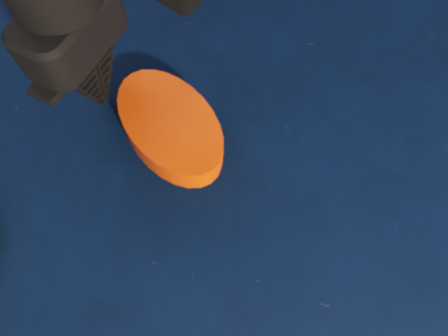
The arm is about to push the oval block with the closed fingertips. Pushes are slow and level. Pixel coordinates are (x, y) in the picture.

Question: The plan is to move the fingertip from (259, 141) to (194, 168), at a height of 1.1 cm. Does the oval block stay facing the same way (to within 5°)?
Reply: No.
